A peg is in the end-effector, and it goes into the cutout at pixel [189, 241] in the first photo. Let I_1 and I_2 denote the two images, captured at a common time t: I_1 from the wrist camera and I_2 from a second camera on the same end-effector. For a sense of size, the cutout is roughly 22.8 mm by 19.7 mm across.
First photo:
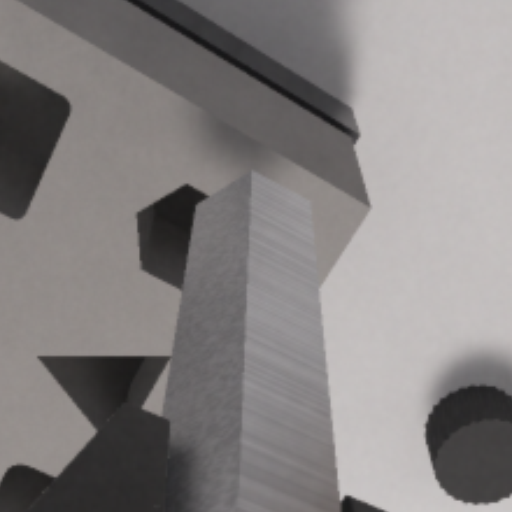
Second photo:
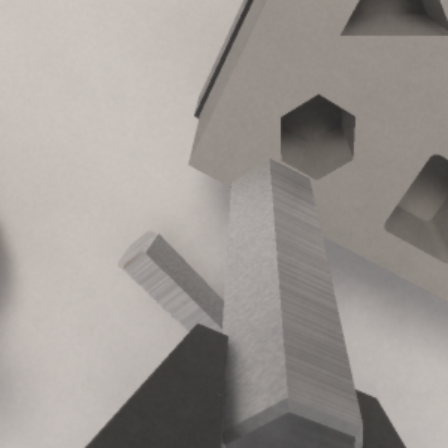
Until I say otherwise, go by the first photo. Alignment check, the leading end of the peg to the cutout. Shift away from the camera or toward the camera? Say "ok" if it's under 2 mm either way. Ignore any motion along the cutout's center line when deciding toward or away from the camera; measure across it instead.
Away
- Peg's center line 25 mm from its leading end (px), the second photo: [275, 242]
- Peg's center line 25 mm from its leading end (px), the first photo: [253, 295]
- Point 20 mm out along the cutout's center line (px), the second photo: [323, 165]
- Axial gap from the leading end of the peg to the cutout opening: 19.3 mm
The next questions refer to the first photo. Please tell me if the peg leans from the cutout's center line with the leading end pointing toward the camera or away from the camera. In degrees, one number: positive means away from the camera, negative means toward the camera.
-1
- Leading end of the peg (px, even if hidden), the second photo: [271, 200]
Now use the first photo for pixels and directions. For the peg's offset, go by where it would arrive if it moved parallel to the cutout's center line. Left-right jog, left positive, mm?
11.7 mm
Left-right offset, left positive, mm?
-11.7 mm
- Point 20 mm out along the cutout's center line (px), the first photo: [183, 283]
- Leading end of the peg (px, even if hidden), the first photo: [254, 232]
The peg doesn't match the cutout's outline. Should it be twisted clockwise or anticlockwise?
clockwise
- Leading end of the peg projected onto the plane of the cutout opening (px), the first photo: [254, 194]
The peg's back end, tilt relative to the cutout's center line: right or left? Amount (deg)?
0°
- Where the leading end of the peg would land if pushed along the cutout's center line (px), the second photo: [270, 173]
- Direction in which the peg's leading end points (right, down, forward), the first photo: [-0.01, -0.60, 0.80]
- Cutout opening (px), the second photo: [317, 138]
